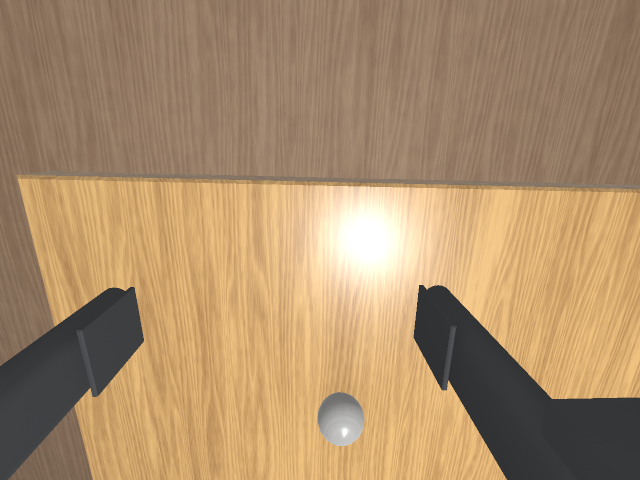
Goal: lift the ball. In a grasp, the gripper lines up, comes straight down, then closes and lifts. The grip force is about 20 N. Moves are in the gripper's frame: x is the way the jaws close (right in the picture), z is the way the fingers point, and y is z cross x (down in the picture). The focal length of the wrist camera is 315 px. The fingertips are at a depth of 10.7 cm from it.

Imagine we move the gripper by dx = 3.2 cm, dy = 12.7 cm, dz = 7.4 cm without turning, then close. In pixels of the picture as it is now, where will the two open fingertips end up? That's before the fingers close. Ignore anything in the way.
[274, 423] and [409, 420]

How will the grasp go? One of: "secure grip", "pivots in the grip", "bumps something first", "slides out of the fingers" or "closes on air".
secure grip

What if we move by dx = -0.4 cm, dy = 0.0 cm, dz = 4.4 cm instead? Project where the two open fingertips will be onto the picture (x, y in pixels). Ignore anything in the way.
[180, 265] and [377, 264]

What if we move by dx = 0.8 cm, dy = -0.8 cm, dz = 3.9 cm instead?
[200, 252] and [407, 251]

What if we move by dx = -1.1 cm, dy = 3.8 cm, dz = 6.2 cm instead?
[187, 317] and [354, 315]

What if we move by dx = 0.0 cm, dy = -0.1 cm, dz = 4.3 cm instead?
[187, 265] and [386, 264]

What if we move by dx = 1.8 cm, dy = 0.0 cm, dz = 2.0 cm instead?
[211, 287] and [443, 286]

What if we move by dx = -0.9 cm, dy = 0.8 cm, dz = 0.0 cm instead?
[115, 335] and [387, 332]

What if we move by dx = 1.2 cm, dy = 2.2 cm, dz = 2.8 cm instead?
[208, 325] and [417, 323]
